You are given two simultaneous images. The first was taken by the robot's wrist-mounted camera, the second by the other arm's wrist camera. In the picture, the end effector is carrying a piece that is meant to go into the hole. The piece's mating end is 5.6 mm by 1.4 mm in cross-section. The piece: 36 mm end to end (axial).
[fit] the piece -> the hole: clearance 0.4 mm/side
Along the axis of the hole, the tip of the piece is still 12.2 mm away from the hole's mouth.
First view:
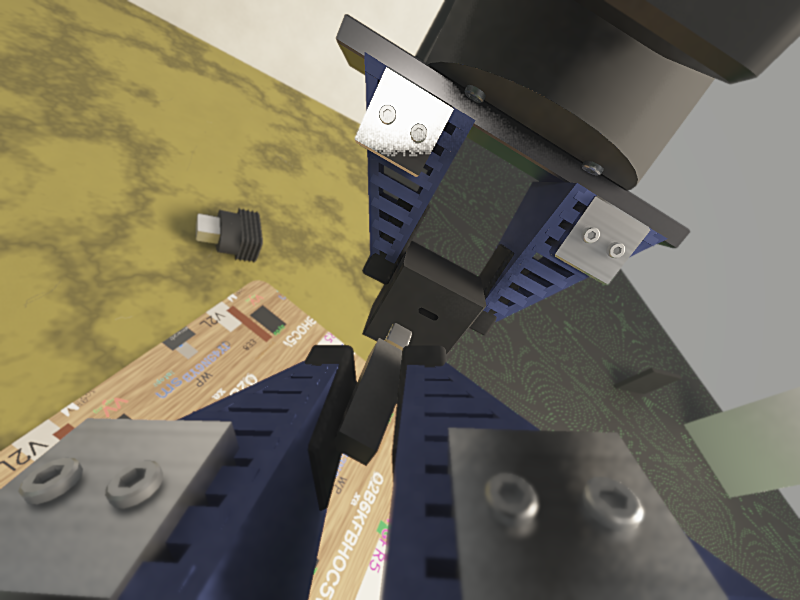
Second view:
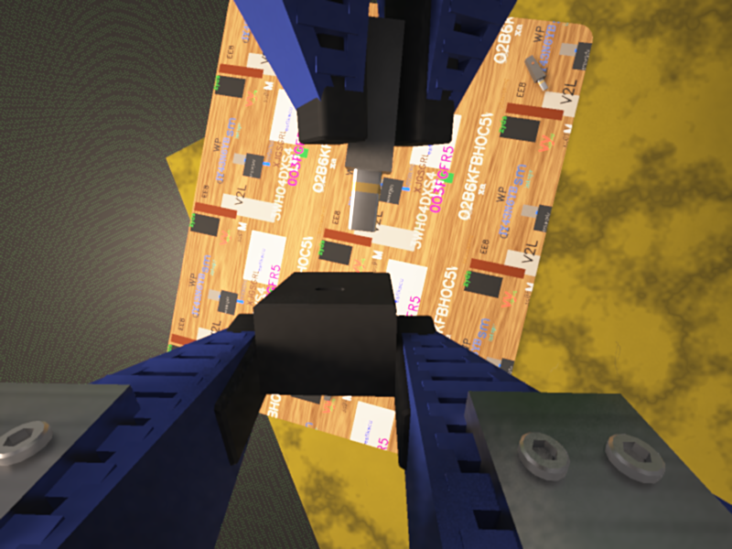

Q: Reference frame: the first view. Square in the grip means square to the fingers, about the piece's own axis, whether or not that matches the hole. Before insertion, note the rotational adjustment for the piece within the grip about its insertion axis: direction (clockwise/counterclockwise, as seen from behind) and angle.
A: Counterclockwise, 28.4°

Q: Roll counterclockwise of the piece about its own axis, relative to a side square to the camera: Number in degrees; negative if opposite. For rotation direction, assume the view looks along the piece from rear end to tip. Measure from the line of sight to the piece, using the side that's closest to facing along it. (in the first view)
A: -8.1

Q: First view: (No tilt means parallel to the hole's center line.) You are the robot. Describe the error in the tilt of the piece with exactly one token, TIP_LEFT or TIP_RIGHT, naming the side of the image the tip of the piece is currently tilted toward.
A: TIP_RIGHT

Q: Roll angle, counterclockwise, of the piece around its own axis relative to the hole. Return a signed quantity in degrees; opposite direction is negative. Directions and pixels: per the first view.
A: 1.3

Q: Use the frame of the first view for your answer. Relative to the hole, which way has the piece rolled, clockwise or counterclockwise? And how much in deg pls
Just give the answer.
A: Counterclockwise, 1.3 deg

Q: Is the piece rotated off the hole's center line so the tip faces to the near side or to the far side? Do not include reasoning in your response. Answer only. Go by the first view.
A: Far side

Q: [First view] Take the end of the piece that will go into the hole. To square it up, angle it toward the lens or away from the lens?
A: Toward the lens

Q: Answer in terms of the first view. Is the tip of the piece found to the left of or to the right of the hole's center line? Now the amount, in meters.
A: Left, 0.0063 m

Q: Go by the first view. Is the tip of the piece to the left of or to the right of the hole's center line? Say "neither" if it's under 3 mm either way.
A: Left

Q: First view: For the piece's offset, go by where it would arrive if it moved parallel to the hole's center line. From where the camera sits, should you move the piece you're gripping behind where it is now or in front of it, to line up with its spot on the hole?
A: Behind

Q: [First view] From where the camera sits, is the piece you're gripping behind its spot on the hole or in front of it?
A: In front
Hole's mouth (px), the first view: (428, 314)
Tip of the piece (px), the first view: (402, 328)
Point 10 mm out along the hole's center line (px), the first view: (426, 334)
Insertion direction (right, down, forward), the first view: [0.11, -0.50, 0.86]
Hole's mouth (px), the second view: (330, 289)
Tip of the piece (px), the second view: (361, 230)
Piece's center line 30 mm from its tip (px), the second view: (380, 64)
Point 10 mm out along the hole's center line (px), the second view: (328, 241)
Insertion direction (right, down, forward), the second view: [0.00, 0.97, 0.23]
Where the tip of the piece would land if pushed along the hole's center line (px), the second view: (362, 289)
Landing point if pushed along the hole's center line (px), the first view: (406, 304)

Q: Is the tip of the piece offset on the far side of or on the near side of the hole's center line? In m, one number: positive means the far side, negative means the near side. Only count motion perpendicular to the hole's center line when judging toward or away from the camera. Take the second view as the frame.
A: -0.0005

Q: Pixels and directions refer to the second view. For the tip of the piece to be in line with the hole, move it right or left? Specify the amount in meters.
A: Left, 0.0067 m

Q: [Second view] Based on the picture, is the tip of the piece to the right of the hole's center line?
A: Yes
